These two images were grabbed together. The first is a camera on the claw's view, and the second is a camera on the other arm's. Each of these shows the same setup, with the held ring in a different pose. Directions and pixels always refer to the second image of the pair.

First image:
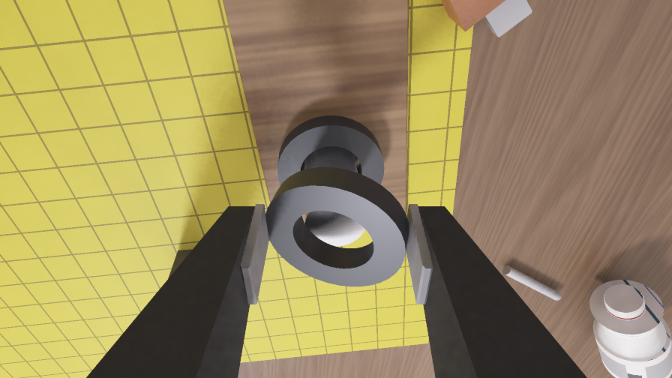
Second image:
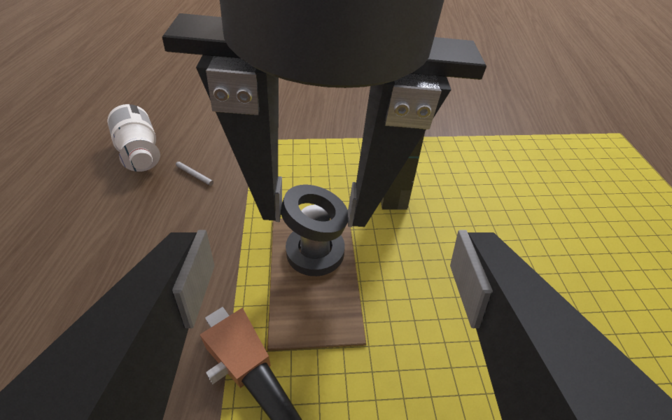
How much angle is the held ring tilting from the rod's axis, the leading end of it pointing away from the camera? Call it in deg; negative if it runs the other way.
-4.5

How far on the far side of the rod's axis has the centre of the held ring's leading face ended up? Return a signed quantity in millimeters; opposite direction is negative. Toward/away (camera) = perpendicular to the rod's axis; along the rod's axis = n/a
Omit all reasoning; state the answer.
-7.8

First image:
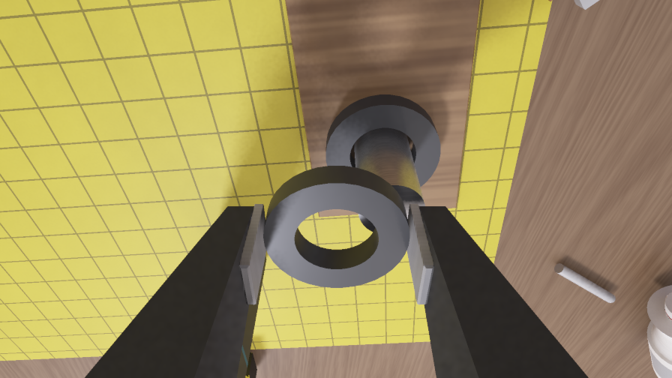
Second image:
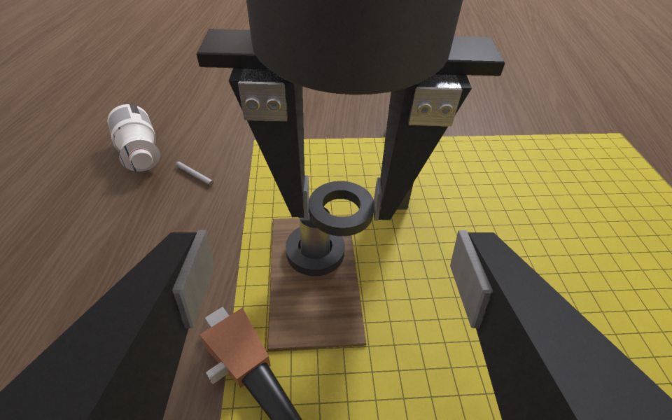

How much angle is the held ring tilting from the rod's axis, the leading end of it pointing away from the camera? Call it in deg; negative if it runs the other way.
0.0

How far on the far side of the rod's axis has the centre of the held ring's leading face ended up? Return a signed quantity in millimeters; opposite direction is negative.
0.8

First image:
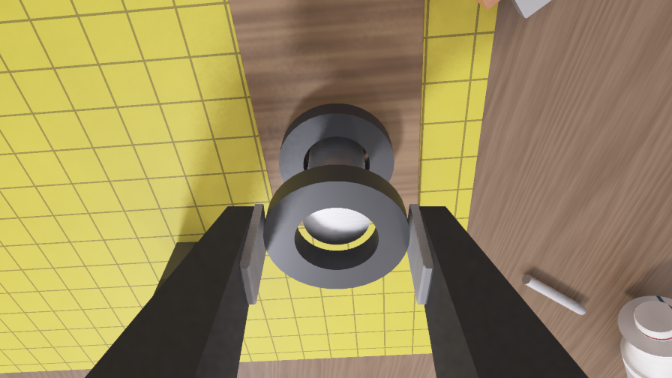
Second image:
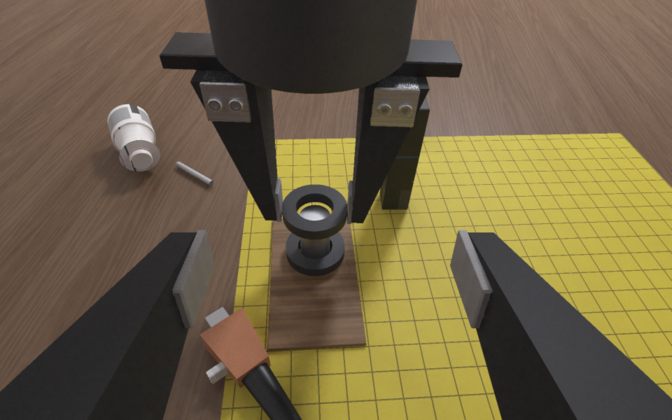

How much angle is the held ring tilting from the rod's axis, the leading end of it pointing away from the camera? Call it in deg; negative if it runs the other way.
0.0

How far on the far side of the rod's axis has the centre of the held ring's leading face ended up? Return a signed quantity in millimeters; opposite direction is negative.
0.0
